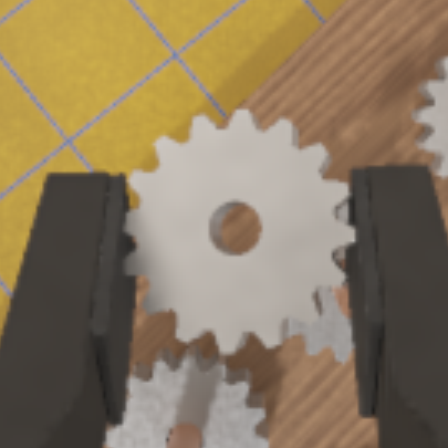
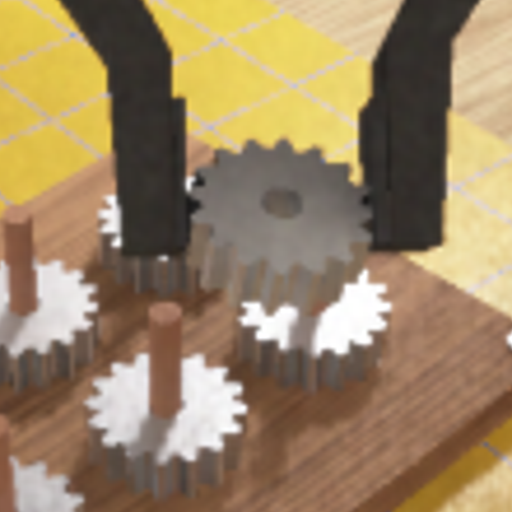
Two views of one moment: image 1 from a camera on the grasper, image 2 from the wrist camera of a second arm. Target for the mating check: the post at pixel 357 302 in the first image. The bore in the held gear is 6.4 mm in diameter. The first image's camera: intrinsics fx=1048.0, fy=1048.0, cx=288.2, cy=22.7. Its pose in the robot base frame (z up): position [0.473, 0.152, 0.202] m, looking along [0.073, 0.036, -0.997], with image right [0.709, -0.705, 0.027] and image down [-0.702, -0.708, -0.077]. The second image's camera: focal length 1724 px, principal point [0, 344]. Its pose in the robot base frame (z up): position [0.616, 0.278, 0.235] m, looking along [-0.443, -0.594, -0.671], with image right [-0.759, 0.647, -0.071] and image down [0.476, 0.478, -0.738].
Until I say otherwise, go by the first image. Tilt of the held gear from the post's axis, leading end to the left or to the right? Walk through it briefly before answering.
Leading end at [245, 229]
10 mm back along its center line: [234, 228]
If it were straight, that would be at [244, 239]
The difference has a component of 10.1 px to the left
At about 8.47 px/mm, that's 10.1 / 8.47 = 1.2 mm
Its back end leans asin(1.2 / 10) = 7° that way, so its leading end points to the right
=> right

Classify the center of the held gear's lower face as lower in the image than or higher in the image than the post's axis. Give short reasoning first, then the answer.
Leading end at [245, 229], post at [357, 302]
Gap along the axis ≈ 25.5 mm
Pushed straight on, it lands at [248, 209]
Its miss has a component of 93.3 px toward the top of the picture
Scale that way ≈ 6.69 px/mm
Offset = 93.3 / 6.69 = 13.9 mm
=> higher

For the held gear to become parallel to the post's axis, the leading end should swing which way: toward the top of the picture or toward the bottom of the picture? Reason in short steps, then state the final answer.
Leading end at [245, 229]
10 mm back along its center line: [234, 228]
If it were straight, that would be at [244, 239]
The difference has a component of 11.3 px toward the top of the picture
At about 8.57 px/mm, that's 11.3 / 8.57 = 1.3 mm
Its back end leans asin(1.3 / 10) = 7° that way, so its leading end points toward the bottom of the picture
=> up
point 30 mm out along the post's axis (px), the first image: [379, 348]
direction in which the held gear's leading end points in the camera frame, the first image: [0.09, 0.21, 0.97]
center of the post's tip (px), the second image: [164, 312]
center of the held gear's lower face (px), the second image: [272, 247]
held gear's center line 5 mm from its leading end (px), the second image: [277, 224]
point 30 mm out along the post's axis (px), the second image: [163, 169]
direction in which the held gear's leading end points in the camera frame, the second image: [-0.04, 0.64, 0.77]
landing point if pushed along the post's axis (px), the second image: [266, 368]

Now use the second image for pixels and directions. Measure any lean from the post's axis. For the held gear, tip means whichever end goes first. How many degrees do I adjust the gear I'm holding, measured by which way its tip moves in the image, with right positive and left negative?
7°
